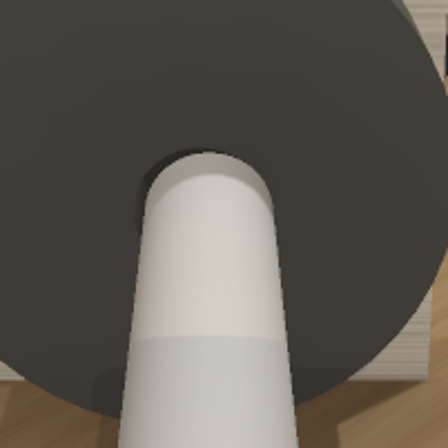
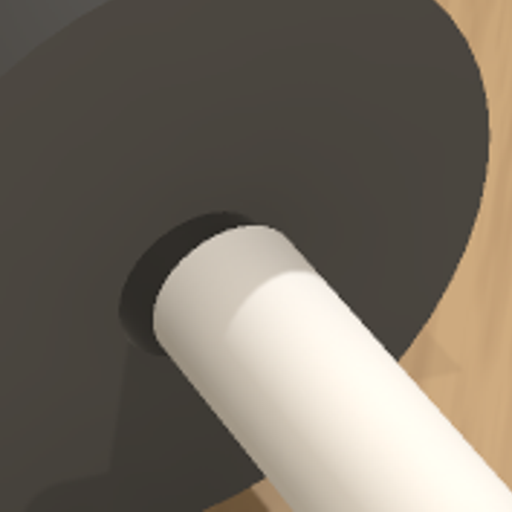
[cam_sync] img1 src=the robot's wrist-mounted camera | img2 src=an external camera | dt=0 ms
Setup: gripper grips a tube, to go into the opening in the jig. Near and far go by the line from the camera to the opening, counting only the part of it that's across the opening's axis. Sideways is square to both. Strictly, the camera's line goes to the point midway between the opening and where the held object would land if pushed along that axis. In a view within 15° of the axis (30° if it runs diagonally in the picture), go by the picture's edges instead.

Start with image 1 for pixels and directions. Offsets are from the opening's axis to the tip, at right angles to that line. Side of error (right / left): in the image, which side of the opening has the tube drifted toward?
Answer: Right
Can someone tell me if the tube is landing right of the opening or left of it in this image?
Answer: It's landing right of it.
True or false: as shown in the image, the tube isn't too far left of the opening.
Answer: True
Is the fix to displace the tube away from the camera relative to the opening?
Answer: Yes
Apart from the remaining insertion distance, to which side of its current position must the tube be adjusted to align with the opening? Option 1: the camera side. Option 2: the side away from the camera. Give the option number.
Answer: 2
